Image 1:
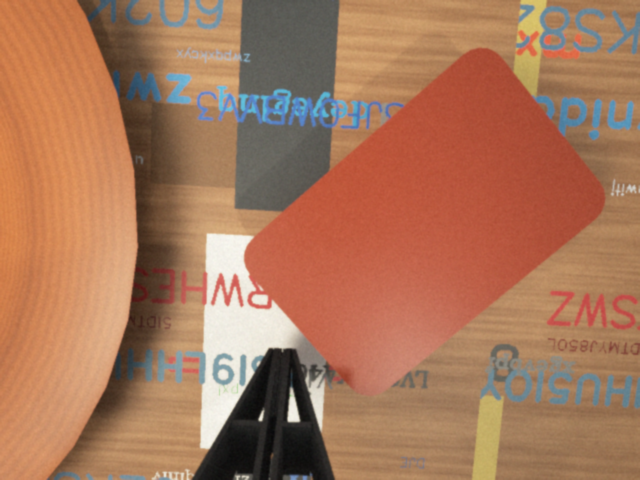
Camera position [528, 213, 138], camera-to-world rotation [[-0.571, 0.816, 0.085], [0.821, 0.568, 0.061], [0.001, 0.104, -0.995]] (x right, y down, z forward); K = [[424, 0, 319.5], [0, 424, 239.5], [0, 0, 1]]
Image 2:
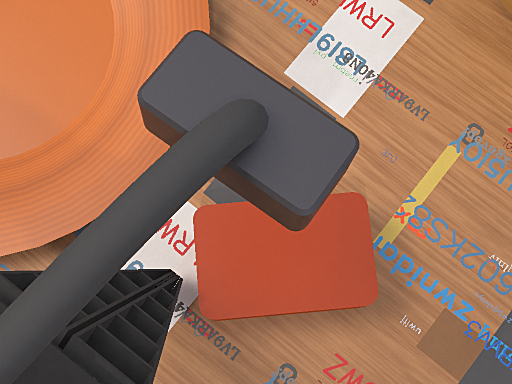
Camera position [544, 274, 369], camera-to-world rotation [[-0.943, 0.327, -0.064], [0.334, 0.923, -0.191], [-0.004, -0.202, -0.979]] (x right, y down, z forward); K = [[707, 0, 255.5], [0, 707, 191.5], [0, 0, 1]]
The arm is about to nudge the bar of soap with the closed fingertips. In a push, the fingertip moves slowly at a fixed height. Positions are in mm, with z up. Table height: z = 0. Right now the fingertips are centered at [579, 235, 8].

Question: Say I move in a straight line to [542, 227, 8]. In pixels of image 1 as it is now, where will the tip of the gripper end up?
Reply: [330, 260]

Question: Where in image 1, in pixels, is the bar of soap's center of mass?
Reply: [412, 225]

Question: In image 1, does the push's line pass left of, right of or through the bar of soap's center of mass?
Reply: Left of it

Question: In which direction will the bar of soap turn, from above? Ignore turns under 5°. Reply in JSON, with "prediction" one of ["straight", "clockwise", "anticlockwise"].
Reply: {"prediction": "clockwise"}

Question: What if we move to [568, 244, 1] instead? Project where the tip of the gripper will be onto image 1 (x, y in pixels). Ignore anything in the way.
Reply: [325, 349]

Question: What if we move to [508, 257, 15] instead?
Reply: [479, 227]

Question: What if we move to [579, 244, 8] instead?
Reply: [307, 382]
